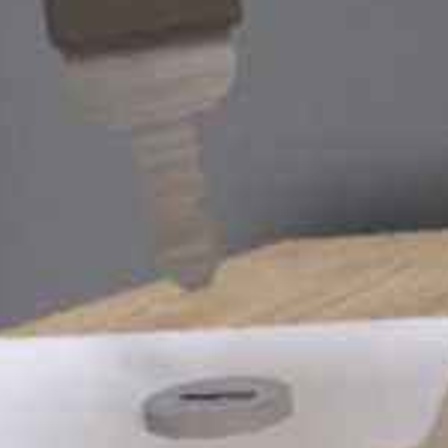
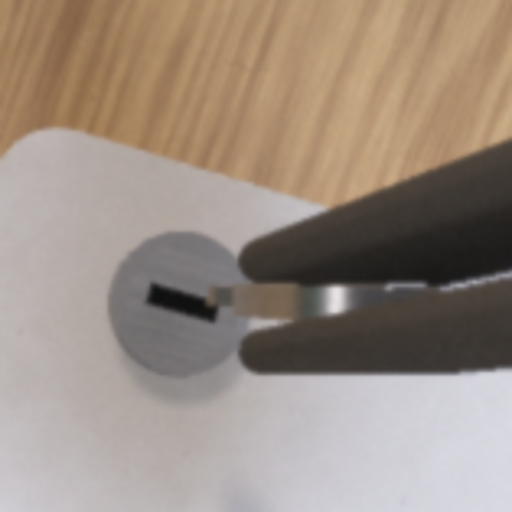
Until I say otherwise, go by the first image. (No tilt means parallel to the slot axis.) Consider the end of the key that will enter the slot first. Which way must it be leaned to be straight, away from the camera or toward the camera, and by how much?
Away from the camera, 7°
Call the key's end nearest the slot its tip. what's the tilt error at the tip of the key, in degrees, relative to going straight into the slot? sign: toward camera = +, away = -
+7°
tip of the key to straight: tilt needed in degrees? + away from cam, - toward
+7°
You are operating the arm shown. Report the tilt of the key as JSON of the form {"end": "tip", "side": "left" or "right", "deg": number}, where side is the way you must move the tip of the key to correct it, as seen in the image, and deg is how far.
{"end": "tip", "side": "left", "deg": 5}
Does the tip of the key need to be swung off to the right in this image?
No.
